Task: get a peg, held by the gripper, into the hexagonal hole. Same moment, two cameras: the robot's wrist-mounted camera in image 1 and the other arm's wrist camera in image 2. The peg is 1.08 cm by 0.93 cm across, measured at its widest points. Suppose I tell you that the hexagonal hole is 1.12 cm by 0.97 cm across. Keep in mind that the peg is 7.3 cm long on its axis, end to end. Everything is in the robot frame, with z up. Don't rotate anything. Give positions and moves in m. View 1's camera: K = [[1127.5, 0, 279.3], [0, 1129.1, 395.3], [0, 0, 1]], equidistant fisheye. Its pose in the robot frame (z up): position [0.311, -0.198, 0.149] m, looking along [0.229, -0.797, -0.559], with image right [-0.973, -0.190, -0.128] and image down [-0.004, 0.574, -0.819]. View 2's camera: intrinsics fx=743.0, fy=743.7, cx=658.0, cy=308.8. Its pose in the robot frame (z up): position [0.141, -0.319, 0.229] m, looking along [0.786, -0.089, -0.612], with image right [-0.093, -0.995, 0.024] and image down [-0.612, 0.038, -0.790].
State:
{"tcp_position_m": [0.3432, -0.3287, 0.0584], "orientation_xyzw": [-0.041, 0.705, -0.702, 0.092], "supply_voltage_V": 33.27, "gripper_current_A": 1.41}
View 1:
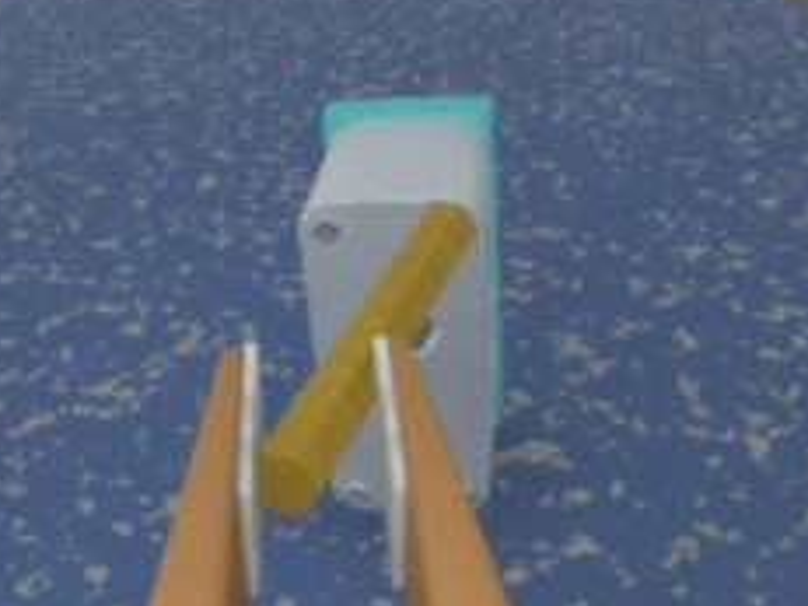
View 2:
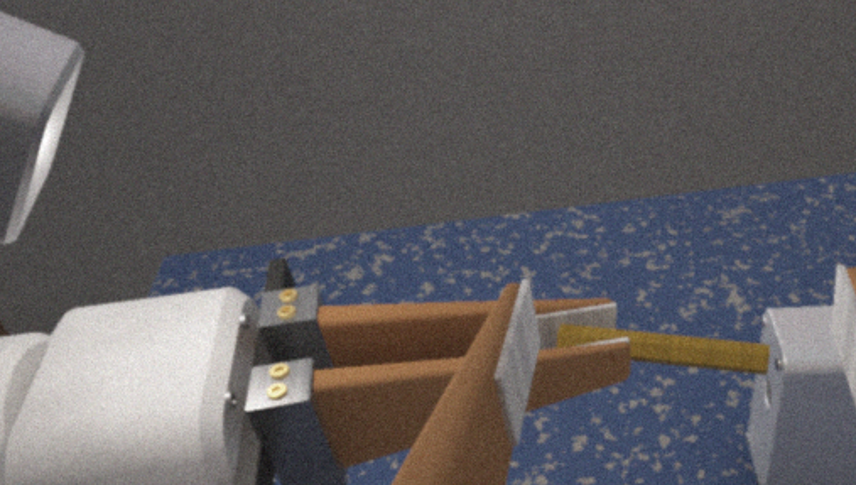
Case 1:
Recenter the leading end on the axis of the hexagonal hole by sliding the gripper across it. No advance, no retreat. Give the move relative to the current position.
[0.0096, 0.0000, -0.0248]
